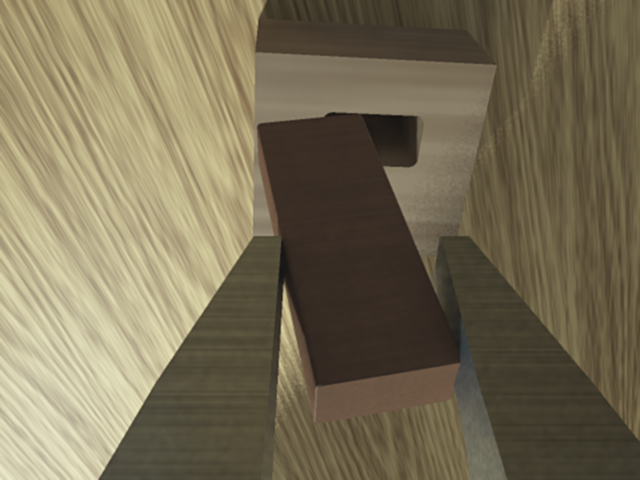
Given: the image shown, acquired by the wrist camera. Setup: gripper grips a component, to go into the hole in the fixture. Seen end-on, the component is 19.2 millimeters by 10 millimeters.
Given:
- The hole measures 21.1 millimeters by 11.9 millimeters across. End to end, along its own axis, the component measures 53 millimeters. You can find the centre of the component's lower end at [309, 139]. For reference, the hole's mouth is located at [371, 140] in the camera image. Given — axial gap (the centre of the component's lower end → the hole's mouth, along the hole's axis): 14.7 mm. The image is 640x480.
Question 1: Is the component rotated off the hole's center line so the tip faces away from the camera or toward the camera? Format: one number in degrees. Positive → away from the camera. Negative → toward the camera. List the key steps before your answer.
If it were straight, the component would be seen about 25° from end-on
It's seen about 40° from end-on
Its tail end leans 40 - 25 = 15° away from the camera, so its tip points toward the camera
=> -15

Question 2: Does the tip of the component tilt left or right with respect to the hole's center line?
left

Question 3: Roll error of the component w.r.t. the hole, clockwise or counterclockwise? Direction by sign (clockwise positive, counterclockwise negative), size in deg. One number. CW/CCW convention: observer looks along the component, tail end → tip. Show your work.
Across its tip, its midline runs from [257, 145] to [360, 134]
Matched to the hole, that would run from [257, 142] to [359, 137]
So it's rolled about 4° counterclockwise
=> -4

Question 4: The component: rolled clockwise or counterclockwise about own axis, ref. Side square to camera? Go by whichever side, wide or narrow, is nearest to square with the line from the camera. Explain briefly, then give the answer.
Across its tip, its midline runs from [257, 145] to [360, 134]
Square to the camera, that would run from [259, 155] to [359, 124]
So it's rolled about 15° clockwise
=> clockwise

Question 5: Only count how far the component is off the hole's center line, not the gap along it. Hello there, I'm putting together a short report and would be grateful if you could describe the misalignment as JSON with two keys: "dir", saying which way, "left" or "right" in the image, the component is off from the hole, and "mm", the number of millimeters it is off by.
{"dir": "left", "mm": 11.8}

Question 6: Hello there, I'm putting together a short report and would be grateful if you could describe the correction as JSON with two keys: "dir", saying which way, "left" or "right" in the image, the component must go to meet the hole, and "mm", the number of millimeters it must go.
{"dir": "right", "mm": 11.8}

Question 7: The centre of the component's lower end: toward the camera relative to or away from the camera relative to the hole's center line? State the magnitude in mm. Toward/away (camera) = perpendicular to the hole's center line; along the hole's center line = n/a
9.9 mm toward

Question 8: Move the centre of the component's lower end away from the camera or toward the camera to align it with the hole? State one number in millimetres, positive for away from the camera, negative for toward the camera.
9.9

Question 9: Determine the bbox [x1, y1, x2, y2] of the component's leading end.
[256, 112, 362, 166]

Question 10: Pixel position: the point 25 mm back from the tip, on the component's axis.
[340, 238]

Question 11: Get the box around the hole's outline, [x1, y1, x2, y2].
[319, 111, 425, 167]

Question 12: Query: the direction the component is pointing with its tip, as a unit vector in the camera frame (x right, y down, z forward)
[-0.20, -0.72, 0.66]

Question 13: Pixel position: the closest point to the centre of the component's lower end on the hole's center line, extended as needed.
[380, 173]

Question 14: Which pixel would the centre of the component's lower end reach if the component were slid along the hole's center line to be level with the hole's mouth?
[306, 108]

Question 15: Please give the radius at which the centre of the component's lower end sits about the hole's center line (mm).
15.4
